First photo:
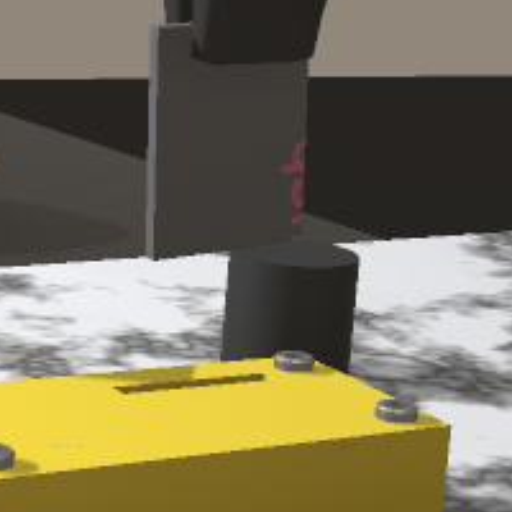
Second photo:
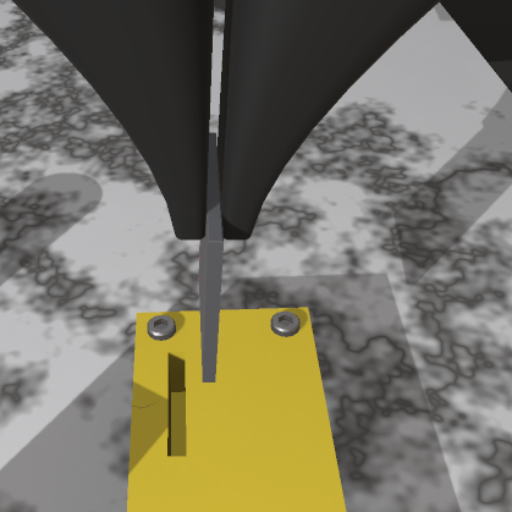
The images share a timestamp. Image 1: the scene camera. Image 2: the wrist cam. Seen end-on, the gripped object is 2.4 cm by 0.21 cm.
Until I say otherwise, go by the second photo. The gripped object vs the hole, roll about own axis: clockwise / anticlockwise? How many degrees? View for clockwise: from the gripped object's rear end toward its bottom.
0°

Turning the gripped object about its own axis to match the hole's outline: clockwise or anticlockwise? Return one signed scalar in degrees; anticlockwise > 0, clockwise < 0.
0

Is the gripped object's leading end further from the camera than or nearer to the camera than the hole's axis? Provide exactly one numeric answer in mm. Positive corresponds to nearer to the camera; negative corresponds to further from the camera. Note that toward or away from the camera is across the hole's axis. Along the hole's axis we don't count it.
0.9

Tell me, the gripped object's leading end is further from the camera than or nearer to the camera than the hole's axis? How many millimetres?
0.9 mm nearer

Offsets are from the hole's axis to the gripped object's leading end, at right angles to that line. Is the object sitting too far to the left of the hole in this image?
No

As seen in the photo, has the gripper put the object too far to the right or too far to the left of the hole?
It has put it too far to the right.

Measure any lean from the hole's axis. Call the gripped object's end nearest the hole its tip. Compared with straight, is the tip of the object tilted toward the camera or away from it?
The tip is tilted 5° away from the camera.

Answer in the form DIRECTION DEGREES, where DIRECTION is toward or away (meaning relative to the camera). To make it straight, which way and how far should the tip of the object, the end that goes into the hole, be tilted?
toward 5

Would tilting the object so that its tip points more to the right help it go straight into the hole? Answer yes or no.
yes

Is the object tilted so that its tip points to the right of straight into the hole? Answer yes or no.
no
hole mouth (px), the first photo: (195, 383)
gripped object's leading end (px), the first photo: (224, 248)
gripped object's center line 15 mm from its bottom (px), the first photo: (228, 143)
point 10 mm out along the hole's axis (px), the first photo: (201, 315)
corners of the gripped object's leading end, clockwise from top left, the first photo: (145, 257), (293, 236), (301, 240), (153, 261)
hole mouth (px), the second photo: (176, 400)
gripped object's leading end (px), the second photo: (206, 326)
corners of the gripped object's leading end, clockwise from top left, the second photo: (198, 275), (210, 275), (215, 383), (202, 383)
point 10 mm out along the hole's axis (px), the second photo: (174, 366)
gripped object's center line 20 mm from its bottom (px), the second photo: (209, 243)
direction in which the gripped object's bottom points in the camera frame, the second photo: [0.01, 0.68, 0.73]
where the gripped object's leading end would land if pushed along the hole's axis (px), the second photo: (208, 403)
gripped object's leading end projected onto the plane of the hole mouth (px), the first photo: (212, 395)

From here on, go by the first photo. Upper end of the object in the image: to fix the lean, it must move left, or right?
right

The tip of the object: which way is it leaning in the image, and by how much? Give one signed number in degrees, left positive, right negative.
-3°
